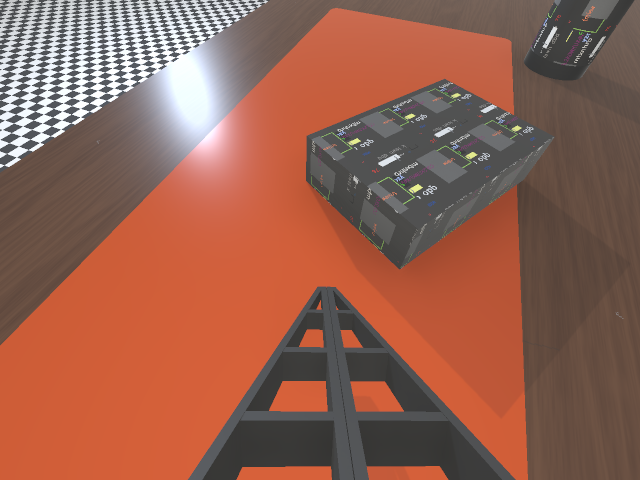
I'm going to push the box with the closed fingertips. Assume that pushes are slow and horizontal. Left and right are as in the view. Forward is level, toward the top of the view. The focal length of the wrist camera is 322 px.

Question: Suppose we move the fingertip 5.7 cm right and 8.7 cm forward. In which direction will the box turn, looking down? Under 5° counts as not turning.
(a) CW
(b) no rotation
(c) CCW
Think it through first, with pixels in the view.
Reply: The push goes from [326, 291] to [411, 175].
In the view, it goes mostly up.
The center of mass is at [425, 159].
The push's line passes through the center of mass.
Pushing up, through the center of mass, slides it with almost no turn.
Answer: b
